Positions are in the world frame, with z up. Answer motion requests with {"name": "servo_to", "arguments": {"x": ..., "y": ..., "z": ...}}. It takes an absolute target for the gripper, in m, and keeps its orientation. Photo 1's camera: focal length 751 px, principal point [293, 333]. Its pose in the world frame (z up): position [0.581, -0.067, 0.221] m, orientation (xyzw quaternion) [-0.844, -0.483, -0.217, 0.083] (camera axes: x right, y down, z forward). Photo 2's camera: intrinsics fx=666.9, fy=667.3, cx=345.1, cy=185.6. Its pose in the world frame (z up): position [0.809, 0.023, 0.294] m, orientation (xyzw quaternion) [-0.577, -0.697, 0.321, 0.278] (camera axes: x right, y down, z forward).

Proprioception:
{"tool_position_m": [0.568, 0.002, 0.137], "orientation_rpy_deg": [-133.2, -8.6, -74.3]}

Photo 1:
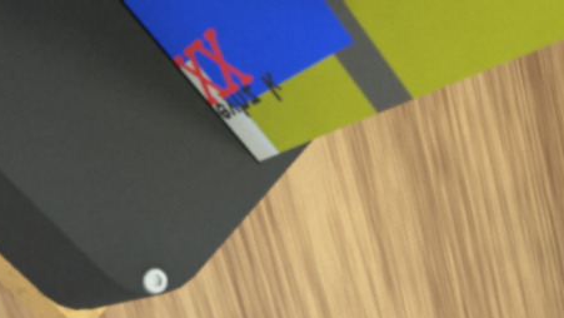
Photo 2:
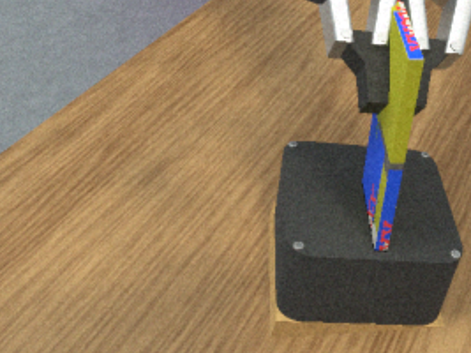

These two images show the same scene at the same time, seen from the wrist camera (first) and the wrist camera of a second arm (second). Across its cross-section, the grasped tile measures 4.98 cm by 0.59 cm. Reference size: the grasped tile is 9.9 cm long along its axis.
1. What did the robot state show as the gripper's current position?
[0.568, 0.002, 0.137]
